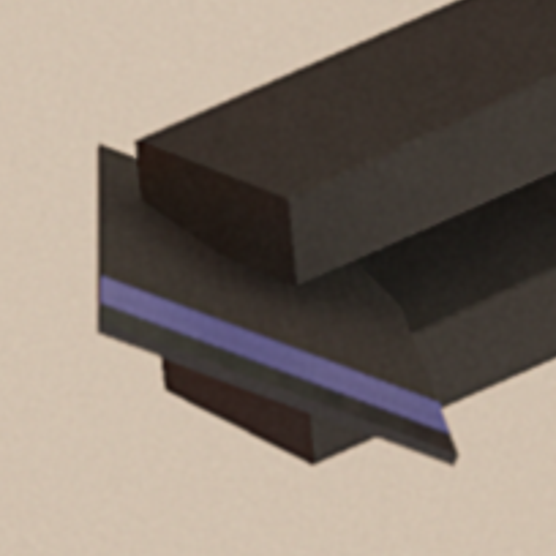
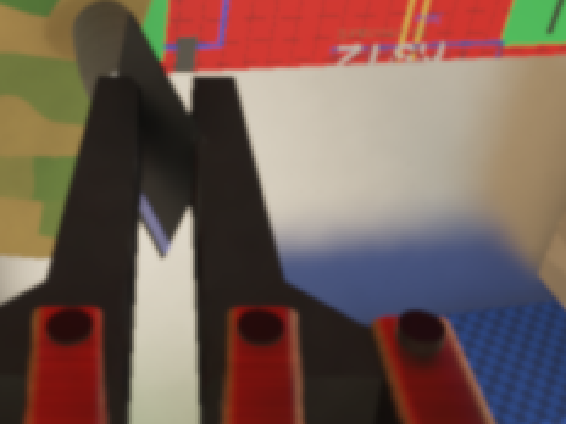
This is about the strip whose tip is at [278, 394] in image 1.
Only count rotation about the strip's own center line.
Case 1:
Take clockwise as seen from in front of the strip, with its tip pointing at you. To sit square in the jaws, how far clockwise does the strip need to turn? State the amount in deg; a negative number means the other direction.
-28

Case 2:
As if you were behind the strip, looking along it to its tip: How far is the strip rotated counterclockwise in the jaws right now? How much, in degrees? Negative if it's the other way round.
28

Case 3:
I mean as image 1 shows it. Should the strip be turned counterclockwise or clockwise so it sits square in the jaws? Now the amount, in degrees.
Counterclockwise, 28°

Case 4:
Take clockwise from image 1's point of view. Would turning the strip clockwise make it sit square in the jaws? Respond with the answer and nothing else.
No

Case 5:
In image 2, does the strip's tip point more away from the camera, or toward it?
Away
